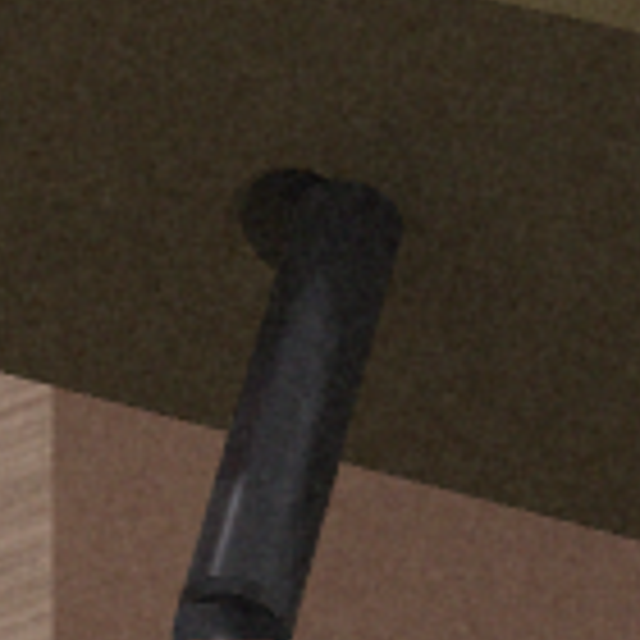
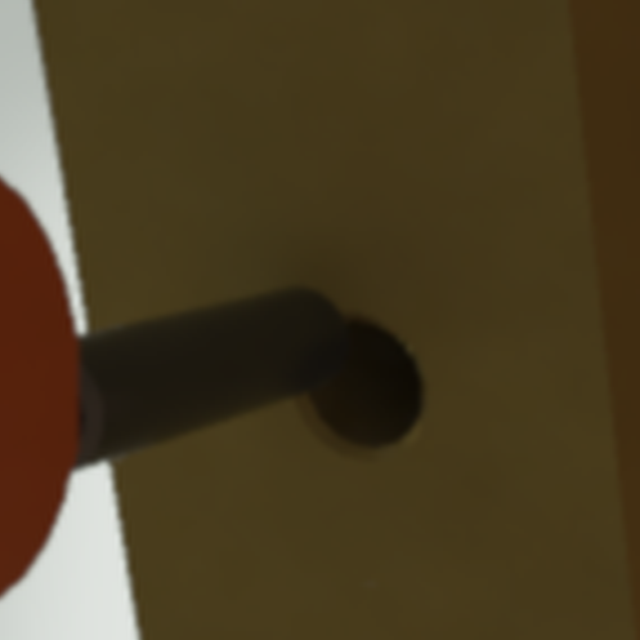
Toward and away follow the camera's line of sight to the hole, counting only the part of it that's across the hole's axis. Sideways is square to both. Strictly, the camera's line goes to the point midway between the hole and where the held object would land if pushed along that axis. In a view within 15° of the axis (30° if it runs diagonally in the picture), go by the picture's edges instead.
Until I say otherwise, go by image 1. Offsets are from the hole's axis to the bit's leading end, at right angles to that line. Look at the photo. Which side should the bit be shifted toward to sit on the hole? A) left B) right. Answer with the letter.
A
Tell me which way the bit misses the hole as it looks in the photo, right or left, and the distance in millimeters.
Right, 1.8 millimeters
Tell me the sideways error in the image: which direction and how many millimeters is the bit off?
Right, 1.8 mm
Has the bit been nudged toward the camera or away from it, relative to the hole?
Toward it
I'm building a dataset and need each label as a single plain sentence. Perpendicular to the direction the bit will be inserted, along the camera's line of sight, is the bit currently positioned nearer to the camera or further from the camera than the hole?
It is positioned nearer to the camera.
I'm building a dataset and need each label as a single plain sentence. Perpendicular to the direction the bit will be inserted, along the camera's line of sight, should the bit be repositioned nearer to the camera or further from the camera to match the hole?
It should be repositioned further from the camera.
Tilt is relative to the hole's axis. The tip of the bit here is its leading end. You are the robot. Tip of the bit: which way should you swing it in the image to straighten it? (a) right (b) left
a
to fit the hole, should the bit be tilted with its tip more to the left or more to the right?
right
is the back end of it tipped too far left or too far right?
right
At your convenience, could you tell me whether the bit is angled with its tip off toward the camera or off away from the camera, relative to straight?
Toward
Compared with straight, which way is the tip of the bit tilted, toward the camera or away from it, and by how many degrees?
Toward the camera, 4°
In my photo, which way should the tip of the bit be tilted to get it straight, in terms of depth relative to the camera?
Away from the camera
